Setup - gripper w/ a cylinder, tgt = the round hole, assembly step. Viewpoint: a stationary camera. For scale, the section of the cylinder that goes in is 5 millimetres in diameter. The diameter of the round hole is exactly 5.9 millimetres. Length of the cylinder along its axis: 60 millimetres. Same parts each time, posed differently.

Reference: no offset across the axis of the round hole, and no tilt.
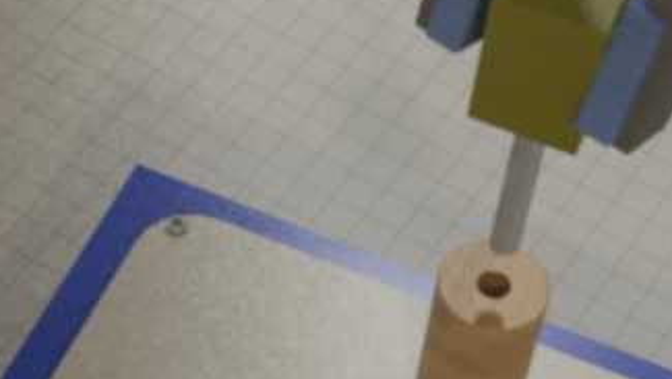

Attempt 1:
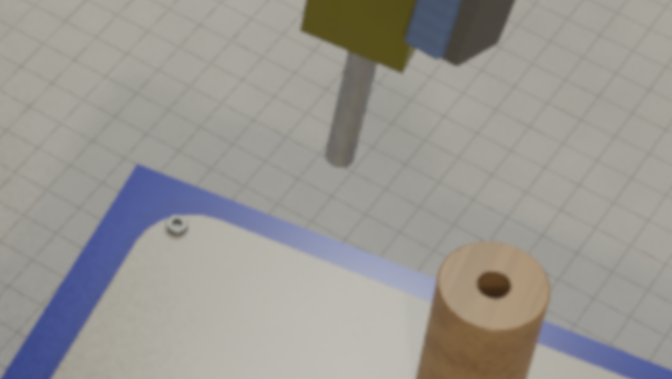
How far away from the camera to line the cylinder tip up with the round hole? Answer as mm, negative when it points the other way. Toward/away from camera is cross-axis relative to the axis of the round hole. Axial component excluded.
-13.4
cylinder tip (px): [339, 157]
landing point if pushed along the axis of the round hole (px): [334, 191]
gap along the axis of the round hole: 8.9 mm

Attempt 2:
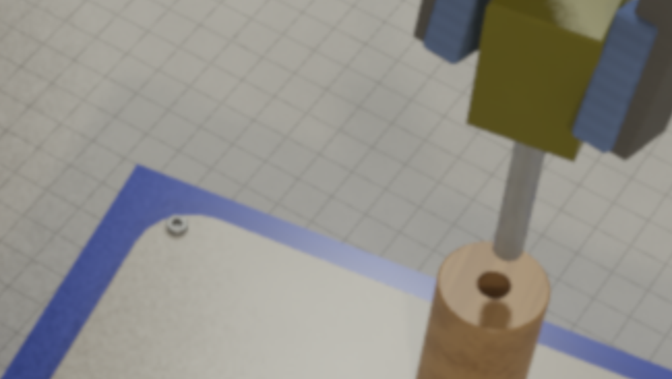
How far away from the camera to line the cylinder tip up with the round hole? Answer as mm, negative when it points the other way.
-0.9
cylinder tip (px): [507, 250]
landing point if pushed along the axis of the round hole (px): [499, 282]
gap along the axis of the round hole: 8.4 mm

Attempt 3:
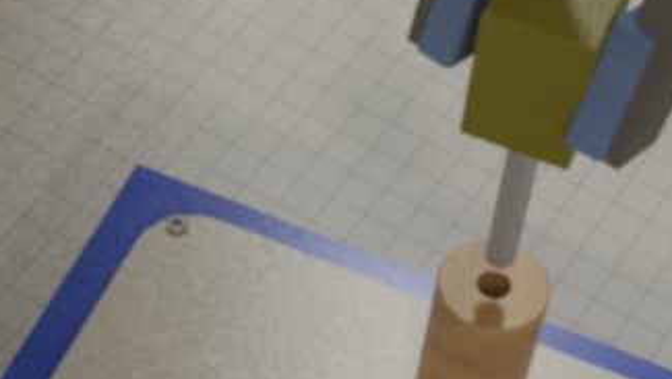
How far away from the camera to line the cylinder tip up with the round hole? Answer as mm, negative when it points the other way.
0.3
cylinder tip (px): [499, 258]
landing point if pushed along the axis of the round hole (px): [492, 286]
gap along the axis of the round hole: 7.5 mm

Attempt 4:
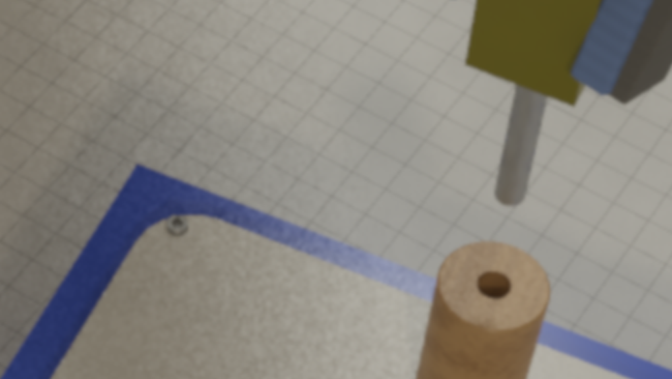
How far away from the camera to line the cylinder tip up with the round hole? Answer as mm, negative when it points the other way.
-3.4
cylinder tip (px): [509, 195]
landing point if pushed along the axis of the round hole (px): [491, 267]
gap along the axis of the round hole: 18.9 mm

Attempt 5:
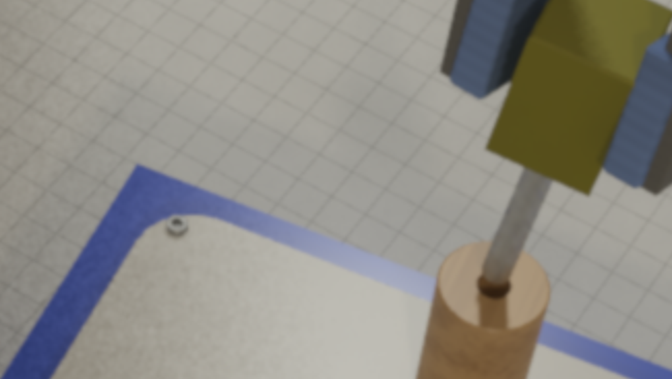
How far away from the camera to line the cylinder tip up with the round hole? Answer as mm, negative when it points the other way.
-0.1
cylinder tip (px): [495, 272]
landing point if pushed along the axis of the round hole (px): [492, 284]
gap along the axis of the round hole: 3.2 mm

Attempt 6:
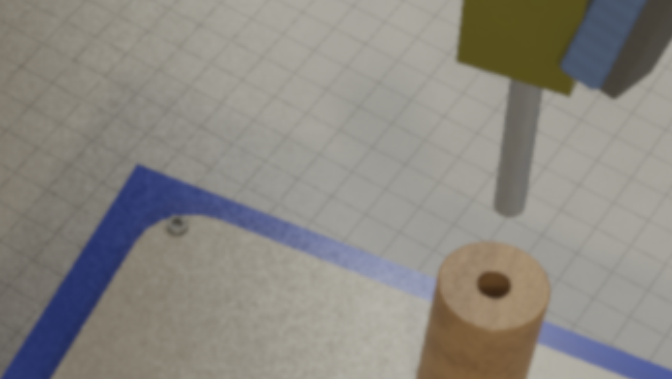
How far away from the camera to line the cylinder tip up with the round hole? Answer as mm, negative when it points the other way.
3.2
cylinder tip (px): [508, 207]
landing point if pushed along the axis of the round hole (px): [486, 298]
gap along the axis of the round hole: 23.8 mm

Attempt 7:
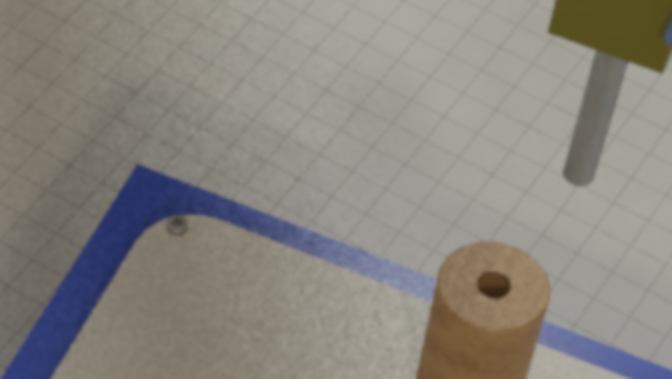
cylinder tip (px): [578, 175]
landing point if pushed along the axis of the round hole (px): [545, 290]
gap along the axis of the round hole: 29.3 mm
